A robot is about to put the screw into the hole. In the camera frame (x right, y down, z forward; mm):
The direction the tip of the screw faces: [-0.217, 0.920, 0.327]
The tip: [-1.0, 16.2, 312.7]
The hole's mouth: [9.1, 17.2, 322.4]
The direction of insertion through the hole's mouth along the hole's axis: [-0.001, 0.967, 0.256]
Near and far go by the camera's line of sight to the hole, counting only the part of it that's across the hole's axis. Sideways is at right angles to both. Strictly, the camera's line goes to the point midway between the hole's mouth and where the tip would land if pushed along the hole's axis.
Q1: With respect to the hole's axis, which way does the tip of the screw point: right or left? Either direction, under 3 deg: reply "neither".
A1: Left

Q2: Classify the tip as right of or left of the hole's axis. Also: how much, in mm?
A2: Left, 10 mm

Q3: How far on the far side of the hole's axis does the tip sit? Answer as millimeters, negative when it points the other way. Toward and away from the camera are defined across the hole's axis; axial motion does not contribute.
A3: -9

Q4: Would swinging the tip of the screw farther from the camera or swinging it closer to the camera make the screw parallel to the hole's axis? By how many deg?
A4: Closer, 5 deg
